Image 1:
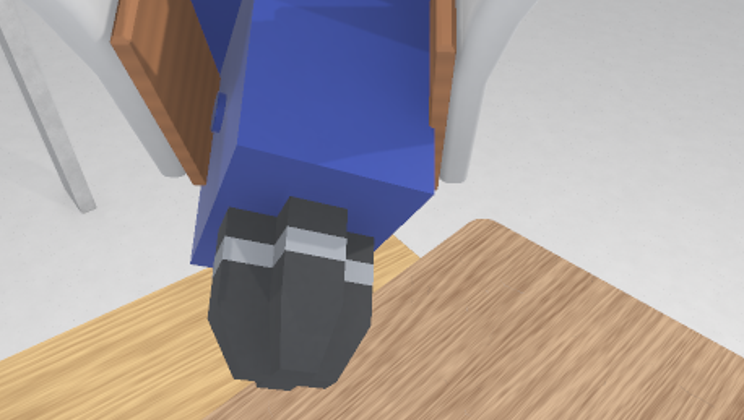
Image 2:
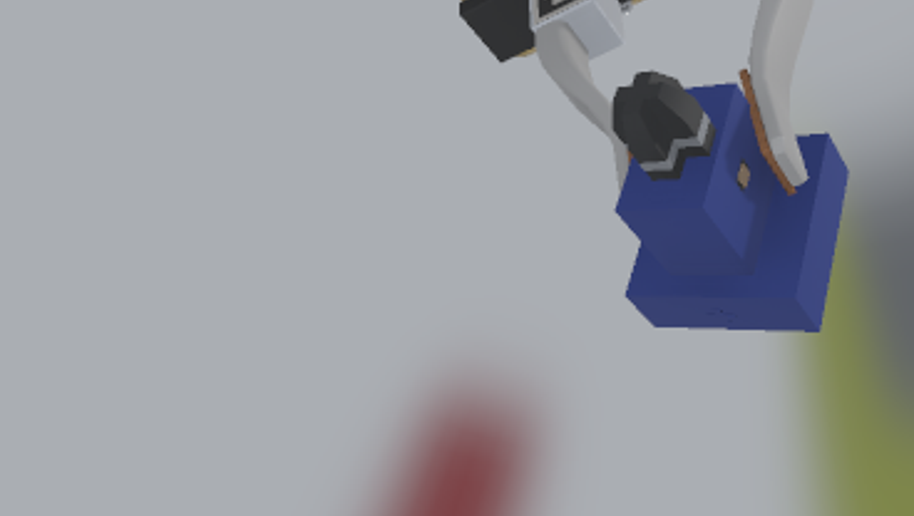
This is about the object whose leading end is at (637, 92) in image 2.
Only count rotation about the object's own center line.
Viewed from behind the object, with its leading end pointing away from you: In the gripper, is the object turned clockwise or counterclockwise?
counterclockwise
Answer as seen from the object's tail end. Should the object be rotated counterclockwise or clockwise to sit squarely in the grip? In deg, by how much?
clockwise, 24.1 degrees
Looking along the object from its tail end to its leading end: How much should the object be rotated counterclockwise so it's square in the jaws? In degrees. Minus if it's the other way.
-24.1
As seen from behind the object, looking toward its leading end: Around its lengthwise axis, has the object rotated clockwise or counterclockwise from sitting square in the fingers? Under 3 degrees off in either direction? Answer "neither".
counterclockwise
